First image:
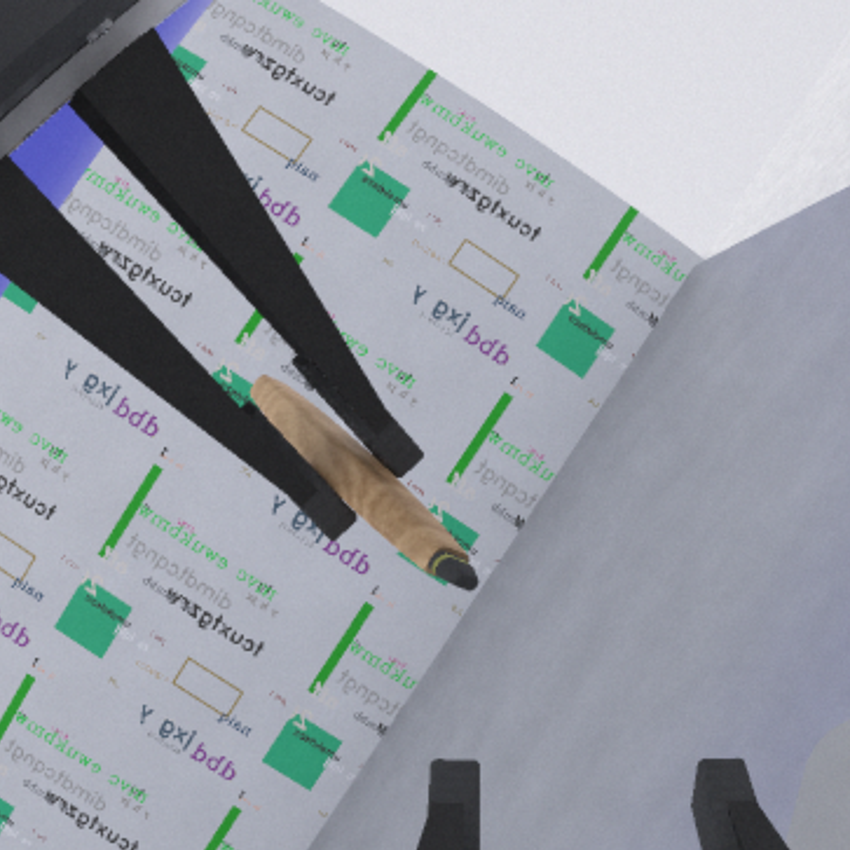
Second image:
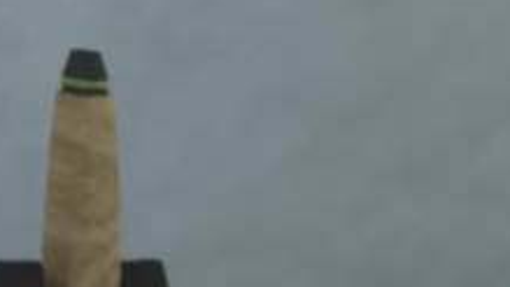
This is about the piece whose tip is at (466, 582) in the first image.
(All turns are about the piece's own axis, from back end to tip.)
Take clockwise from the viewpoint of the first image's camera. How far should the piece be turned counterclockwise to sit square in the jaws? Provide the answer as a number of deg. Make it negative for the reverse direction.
-18
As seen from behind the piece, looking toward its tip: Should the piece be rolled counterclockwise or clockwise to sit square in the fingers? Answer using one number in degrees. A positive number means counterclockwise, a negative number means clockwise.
18
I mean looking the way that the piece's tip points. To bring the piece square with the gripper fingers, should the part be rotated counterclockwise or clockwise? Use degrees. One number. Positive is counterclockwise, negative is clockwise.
18
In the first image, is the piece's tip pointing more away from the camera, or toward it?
Toward
